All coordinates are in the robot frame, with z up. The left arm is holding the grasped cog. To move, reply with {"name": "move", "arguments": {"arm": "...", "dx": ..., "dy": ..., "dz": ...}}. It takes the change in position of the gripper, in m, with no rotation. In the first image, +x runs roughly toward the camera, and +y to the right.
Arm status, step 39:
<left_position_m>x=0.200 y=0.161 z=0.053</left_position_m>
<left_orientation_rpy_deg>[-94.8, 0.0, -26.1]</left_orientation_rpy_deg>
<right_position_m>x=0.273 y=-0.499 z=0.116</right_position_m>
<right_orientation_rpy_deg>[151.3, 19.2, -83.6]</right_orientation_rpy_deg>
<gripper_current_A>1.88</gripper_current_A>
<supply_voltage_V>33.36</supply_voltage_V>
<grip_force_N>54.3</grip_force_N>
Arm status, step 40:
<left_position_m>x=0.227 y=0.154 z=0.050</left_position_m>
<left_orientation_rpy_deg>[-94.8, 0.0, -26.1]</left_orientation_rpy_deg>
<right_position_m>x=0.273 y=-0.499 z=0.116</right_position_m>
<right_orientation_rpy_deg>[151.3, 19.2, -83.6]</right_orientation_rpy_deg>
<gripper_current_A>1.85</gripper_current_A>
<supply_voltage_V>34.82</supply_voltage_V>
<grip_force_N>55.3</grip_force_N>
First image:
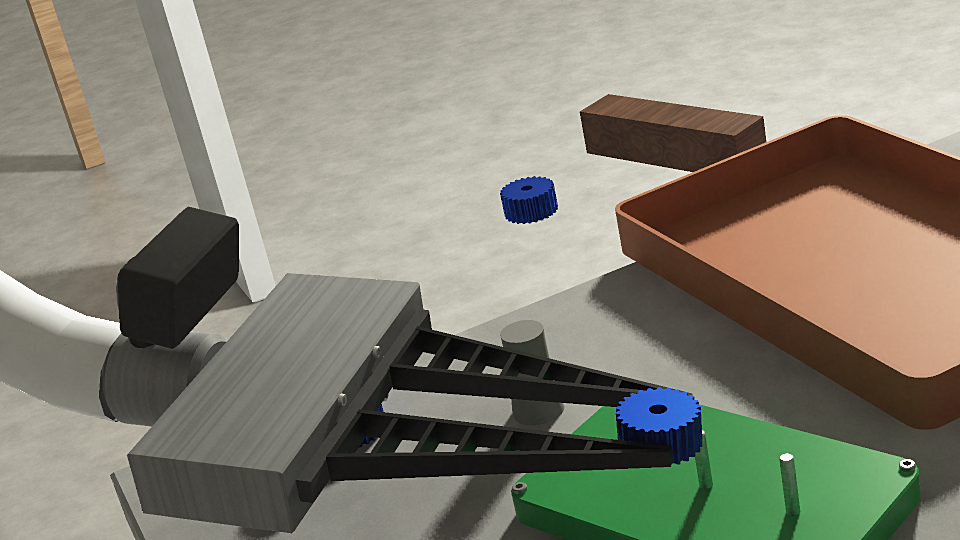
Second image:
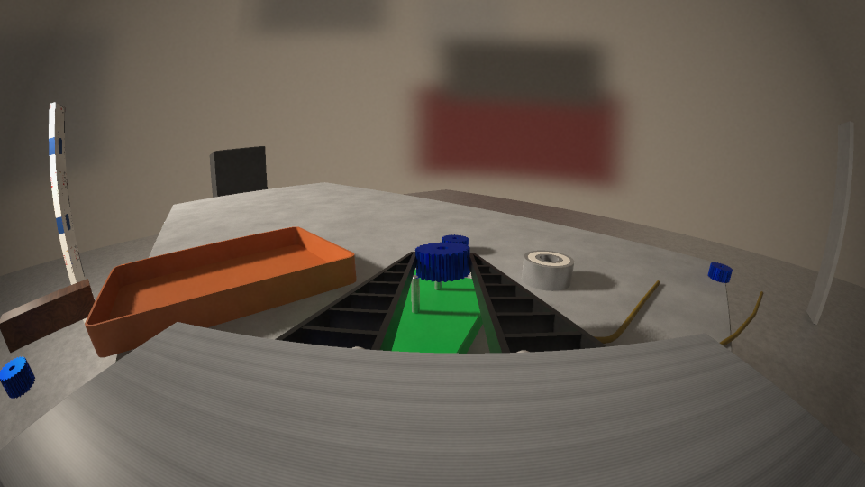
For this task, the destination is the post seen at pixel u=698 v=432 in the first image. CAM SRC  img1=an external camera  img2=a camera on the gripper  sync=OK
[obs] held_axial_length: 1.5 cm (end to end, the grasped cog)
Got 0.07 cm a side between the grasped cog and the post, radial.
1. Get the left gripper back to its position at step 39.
{"name": "move", "arguments": {"arm": "left", "dx": -0.027, "dy": 0.007, "dz": 0.003}}

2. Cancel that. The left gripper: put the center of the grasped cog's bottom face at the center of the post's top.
{"name": "move", "arguments": {"arm": "left", "dx": -0.011, "dy": 0.016, "dz": -0.006}}
